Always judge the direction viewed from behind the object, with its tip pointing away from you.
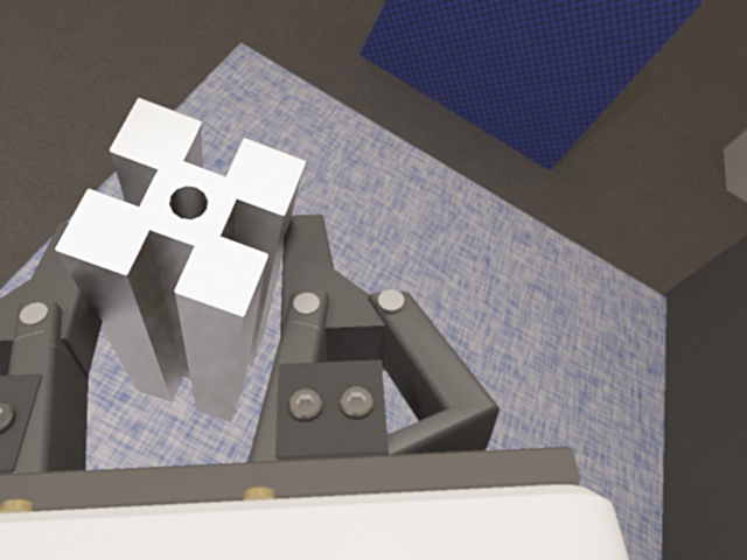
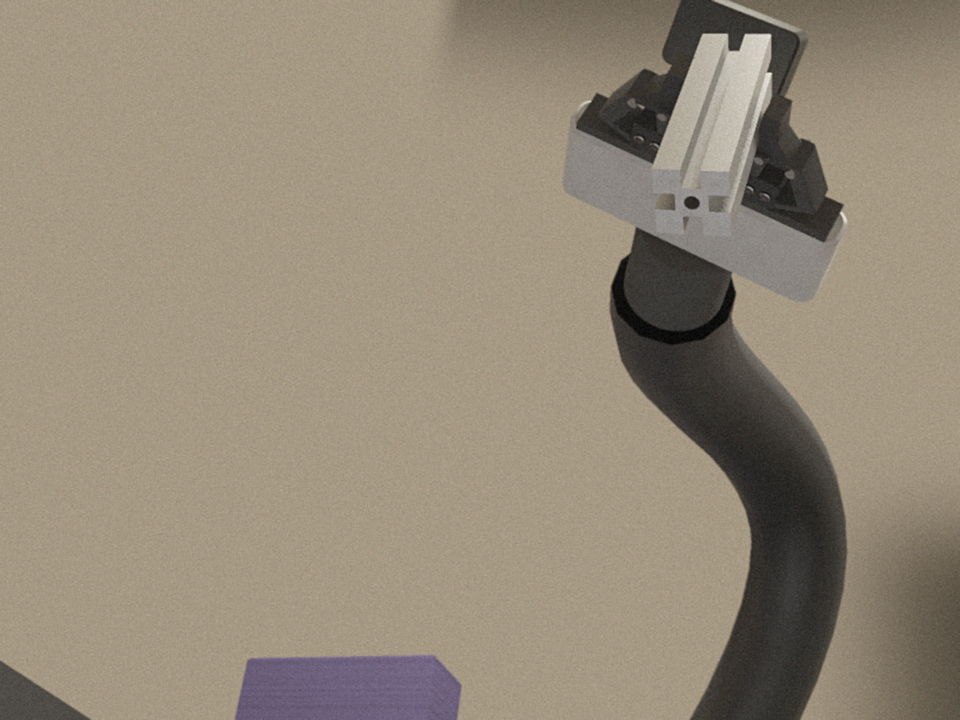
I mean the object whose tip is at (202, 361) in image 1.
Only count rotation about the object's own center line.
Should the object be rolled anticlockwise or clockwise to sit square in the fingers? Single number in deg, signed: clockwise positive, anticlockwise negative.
-20
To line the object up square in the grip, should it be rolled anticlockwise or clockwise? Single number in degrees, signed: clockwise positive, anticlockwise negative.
-20
